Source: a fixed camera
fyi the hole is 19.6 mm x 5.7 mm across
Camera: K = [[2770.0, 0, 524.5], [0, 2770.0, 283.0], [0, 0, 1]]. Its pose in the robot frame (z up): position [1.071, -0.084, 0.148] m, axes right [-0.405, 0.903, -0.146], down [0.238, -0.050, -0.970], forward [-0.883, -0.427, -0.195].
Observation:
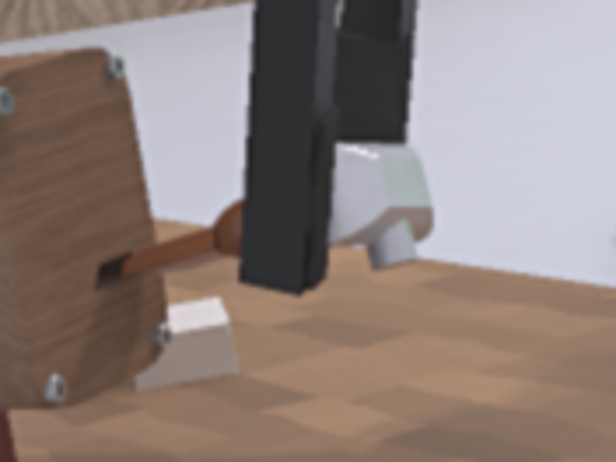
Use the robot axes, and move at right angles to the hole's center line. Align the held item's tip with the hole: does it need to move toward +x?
Yes

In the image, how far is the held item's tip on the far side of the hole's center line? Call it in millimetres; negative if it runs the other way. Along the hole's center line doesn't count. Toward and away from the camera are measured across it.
5.2

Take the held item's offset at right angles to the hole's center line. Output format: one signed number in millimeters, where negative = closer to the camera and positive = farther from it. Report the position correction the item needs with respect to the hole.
-5.2

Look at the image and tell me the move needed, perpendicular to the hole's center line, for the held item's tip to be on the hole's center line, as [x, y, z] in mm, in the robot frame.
[5.2, 0.0, 0.6]

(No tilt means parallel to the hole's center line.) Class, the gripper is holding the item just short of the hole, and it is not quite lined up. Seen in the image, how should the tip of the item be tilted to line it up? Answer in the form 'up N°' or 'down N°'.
up 12°

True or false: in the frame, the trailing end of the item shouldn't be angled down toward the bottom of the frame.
False

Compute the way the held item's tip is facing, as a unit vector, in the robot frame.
[0.06, -0.98, -0.20]

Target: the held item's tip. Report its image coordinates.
x=136, y=267

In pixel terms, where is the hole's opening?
x=117, y=270

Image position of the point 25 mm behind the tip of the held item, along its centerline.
x=232, y=237

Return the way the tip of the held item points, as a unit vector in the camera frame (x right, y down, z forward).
[-0.88, 0.26, 0.41]

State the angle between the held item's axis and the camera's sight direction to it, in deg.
59°

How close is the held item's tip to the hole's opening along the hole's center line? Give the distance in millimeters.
1.4 mm

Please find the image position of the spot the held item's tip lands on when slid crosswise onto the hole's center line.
x=122, y=270

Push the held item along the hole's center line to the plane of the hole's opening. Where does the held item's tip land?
x=130, y=268

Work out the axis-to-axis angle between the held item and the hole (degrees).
12°
